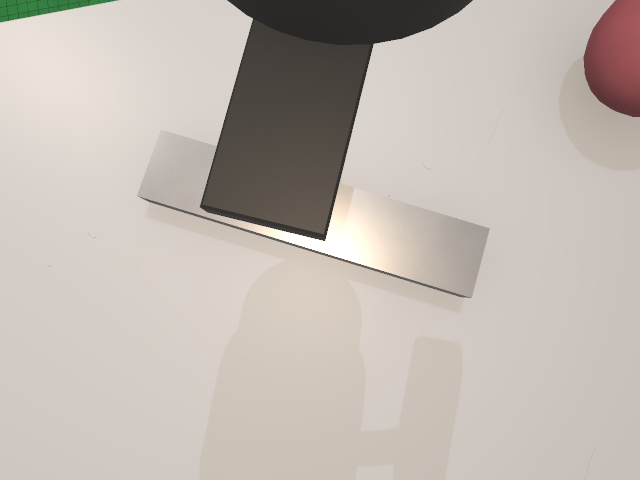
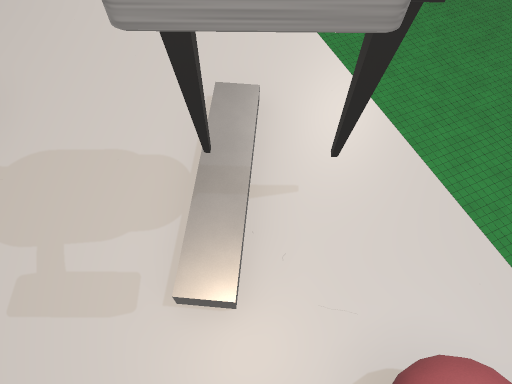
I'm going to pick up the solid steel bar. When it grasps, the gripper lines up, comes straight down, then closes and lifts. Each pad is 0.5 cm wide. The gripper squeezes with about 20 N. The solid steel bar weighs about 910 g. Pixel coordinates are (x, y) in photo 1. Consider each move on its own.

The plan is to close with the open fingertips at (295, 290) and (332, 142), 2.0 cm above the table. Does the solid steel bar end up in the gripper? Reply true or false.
false

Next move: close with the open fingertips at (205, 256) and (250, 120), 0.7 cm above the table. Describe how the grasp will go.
It swings in the fingers, since they grip too far from its center of mass.

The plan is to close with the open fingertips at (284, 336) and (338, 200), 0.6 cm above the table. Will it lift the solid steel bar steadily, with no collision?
No

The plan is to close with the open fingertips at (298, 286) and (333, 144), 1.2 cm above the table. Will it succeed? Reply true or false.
true

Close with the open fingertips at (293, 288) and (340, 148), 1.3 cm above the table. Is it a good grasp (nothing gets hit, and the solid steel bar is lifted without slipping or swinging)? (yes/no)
yes

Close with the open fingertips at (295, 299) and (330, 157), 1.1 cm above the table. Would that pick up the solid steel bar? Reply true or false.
true
